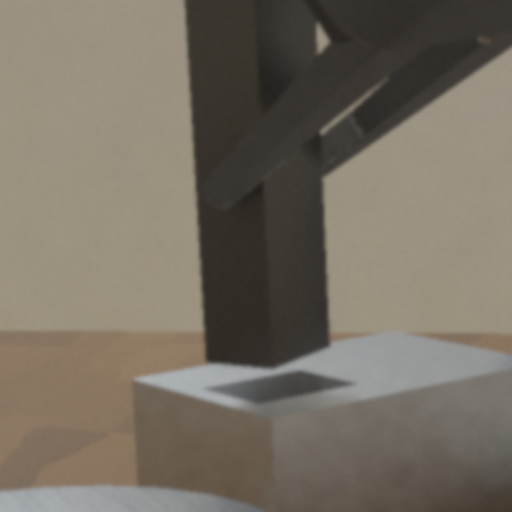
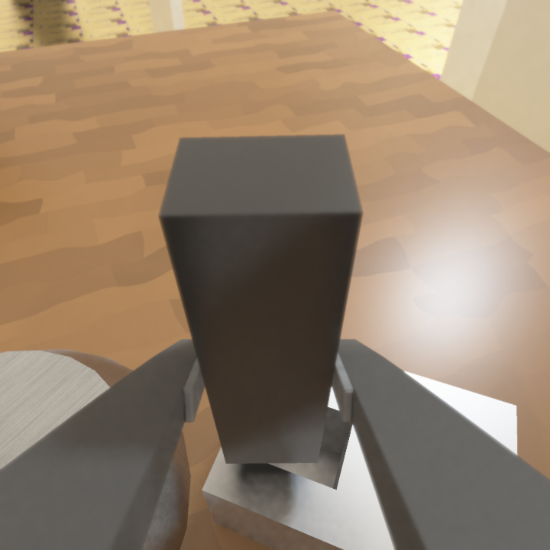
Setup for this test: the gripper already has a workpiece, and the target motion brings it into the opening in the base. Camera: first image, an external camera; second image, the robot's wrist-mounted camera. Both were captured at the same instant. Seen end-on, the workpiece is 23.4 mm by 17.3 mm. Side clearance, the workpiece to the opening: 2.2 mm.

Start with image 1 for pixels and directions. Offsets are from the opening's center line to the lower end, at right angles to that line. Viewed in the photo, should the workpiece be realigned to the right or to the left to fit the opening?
Right
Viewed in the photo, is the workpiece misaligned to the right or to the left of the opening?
Left
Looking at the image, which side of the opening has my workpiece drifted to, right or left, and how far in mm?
Left, 2 mm
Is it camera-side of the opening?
Yes.
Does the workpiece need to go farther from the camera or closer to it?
Farther from the camera, by 8 mm.
